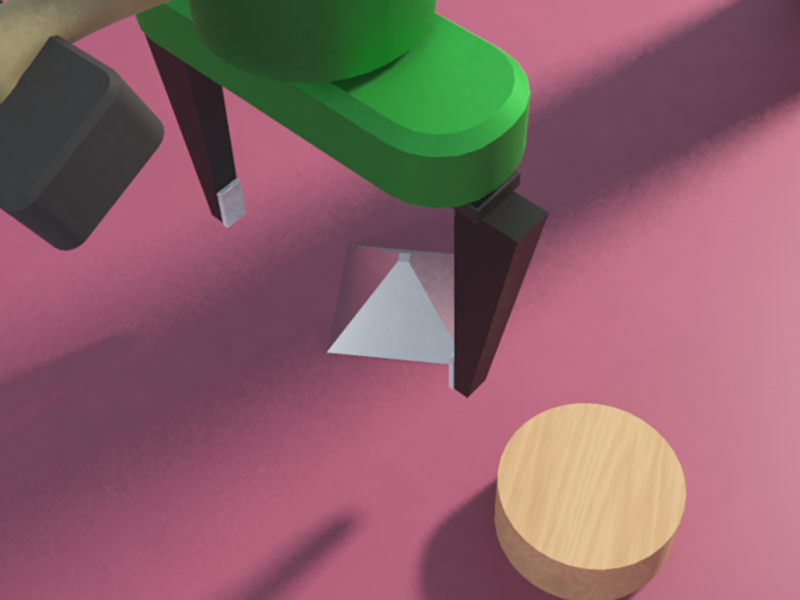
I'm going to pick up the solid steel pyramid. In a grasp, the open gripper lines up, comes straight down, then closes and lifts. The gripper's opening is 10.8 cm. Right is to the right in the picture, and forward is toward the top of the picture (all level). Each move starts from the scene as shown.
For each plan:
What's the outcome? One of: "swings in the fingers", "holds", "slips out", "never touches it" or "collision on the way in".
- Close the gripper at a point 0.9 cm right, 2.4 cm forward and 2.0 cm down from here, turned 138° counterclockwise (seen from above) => slips out
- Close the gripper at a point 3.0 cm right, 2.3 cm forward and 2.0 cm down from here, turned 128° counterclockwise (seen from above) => slips out
